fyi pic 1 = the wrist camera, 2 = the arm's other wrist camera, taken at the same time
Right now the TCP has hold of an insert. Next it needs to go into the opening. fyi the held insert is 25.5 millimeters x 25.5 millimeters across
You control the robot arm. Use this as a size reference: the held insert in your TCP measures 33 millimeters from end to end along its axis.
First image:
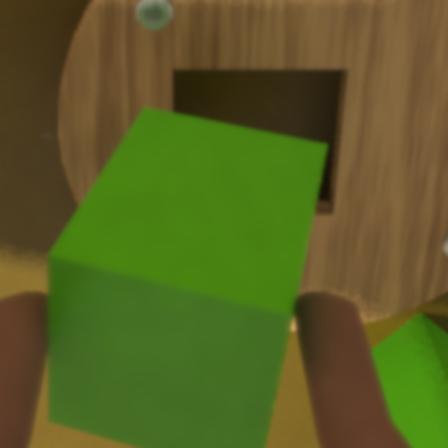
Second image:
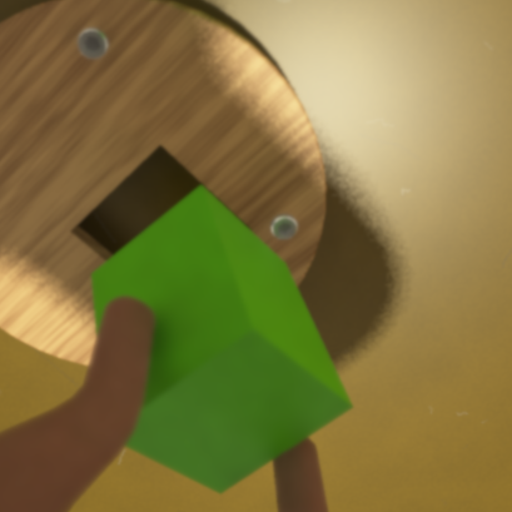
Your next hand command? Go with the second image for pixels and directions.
Swing the insert's back end 13.2° to the left and 8.7° nearer to the camera, pivoting on its leading end. Turn it 4.6° anticlockwise, as seen from its back end. Shift the insert 6.2 mm to the left and 1.1 mm nearer to the camera. Then push it straight in.
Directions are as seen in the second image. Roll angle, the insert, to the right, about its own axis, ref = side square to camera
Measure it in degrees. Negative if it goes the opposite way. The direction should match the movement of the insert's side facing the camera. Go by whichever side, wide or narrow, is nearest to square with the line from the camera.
-28.0
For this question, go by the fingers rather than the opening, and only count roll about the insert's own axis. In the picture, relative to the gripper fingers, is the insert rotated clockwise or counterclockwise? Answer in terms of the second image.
It's rotated clockwise.
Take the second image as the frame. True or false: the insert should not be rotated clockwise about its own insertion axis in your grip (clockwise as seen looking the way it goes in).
True
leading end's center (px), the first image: (224, 201)
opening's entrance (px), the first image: (256, 145)
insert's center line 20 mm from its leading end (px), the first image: (188, 293)
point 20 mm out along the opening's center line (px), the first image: (270, 221)
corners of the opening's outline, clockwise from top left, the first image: (172, 69), (348, 69), (333, 215), (173, 215)
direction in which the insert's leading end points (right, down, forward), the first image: [0.27, -0.44, 0.85]
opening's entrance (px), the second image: (162, 232)
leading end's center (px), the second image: (192, 268)
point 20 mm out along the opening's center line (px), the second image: (154, 287)
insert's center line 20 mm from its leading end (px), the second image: (215, 350)
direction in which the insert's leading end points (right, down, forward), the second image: [-0.21, -0.57, 0.79]
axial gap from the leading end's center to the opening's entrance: 10.7 mm
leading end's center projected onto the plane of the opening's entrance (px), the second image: (193, 240)
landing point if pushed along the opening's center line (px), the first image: (220, 162)
